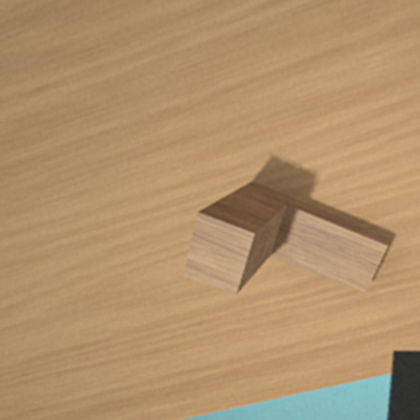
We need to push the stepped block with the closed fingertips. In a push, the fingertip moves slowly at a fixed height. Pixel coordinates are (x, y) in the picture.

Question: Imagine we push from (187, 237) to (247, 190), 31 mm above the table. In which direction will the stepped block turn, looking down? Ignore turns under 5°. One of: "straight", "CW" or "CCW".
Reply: CW
